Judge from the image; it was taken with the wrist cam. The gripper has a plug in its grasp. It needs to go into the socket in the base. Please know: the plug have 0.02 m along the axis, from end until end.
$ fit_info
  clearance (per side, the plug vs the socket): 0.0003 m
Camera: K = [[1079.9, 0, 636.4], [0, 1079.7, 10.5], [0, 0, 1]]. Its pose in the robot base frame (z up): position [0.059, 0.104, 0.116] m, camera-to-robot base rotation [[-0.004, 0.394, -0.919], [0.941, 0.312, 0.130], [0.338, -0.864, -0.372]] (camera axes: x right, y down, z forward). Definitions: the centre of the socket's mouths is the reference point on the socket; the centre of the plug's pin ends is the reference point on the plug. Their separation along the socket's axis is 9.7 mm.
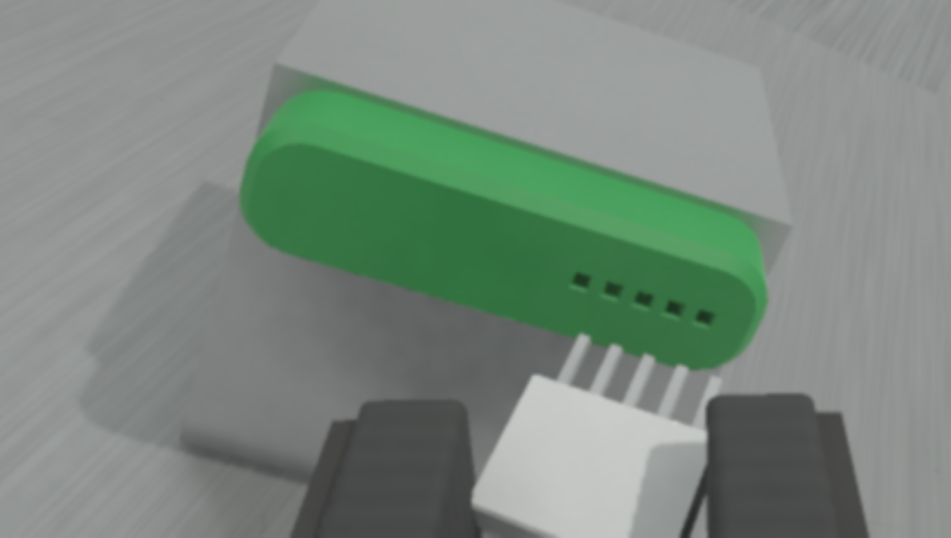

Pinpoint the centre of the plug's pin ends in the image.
[649, 358]
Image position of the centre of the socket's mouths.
[643, 300]
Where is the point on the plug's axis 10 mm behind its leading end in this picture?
[609, 450]
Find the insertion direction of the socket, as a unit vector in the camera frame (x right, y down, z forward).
[0.01, -0.39, 0.92]
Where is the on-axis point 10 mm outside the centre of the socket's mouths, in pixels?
[642, 365]
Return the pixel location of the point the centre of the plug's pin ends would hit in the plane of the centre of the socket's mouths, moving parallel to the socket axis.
[649, 296]
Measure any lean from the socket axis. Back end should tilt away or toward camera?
toward
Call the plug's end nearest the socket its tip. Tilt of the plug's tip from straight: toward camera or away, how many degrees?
Toward, 20°
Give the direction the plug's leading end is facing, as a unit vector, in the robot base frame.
[-0.87, 0.25, 0.42]
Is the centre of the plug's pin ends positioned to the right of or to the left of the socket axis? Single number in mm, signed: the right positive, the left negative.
1
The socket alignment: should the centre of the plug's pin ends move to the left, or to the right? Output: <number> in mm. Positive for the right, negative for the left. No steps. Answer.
-1
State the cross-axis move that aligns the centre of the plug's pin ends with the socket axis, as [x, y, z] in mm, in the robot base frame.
[0.0, -0.5, -0.8]
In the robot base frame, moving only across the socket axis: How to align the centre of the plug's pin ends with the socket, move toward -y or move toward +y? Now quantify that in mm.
0 mm
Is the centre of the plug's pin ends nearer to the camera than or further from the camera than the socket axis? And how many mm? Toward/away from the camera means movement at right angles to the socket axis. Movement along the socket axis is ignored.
1 mm nearer
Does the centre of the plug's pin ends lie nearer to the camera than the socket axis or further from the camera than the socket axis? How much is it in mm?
1 mm nearer
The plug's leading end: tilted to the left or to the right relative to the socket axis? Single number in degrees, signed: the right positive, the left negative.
22
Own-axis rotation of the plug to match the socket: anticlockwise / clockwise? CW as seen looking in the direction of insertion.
Clockwise
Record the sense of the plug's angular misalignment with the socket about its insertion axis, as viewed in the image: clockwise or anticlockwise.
anticlockwise
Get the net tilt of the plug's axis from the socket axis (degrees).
29
